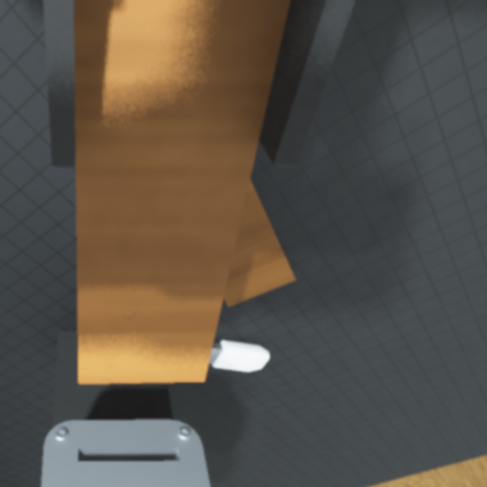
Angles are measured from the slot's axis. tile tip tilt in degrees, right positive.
2

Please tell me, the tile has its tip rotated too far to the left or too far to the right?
Too far to the right.

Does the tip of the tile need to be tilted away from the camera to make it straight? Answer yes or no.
yes

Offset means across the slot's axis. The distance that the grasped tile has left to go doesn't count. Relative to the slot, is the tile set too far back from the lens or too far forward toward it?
Too far forward toward the lens, 1.3 mm.

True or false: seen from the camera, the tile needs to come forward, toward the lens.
False

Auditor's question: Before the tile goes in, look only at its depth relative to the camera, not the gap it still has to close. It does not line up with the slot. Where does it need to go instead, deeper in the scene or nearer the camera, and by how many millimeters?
Deeper in the scene, 1.3 mm
